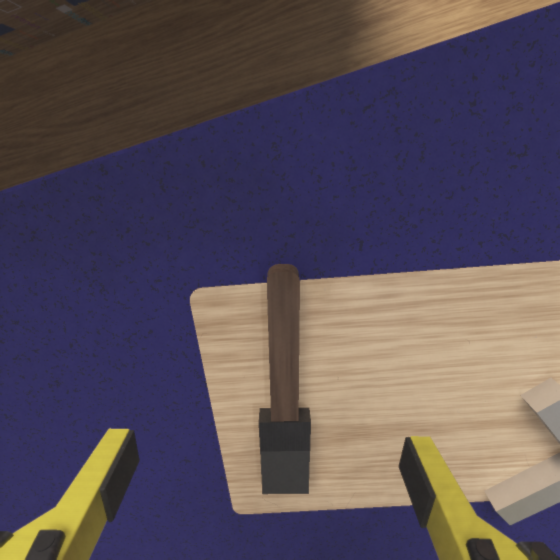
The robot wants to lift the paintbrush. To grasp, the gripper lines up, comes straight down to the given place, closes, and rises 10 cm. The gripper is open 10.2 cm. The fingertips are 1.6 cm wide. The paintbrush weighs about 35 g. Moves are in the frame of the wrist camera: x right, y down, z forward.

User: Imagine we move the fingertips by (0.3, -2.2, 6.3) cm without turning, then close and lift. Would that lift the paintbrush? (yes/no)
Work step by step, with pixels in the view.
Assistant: Open fingertips: (190, 351) and (367, 356)
Their height above the table: 1.7 cm
Way in: clear.
Between the pads: nothing. They close 0.5 cm short of it.
Answer: no

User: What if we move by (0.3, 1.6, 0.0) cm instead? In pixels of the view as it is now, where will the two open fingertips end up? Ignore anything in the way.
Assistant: (145, 486) and (409, 492)

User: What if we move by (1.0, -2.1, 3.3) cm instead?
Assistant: (188, 368) and (397, 373)

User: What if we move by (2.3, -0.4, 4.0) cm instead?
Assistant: (217, 397) and (418, 402)

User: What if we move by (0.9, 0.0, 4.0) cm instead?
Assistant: (188, 405) and (389, 410)
